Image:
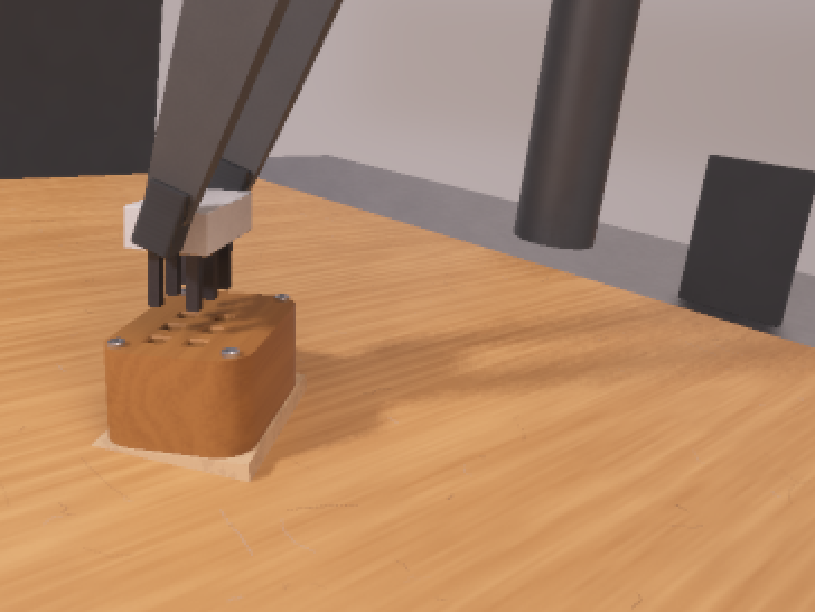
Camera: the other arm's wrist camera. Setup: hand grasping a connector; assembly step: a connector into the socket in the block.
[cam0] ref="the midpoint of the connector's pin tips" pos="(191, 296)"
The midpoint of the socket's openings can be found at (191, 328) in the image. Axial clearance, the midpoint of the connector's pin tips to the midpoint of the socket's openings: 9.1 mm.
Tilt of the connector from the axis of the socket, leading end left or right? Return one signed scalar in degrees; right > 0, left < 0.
-2
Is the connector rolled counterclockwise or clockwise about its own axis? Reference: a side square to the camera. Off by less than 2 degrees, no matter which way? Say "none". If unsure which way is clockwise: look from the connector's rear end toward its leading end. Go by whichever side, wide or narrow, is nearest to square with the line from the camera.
clockwise
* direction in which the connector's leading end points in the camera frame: [-0.02, 0.98, 0.22]
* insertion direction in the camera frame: [0.01, 0.98, 0.21]
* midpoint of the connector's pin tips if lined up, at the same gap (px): (190, 298)
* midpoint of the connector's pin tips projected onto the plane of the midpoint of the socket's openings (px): (192, 325)
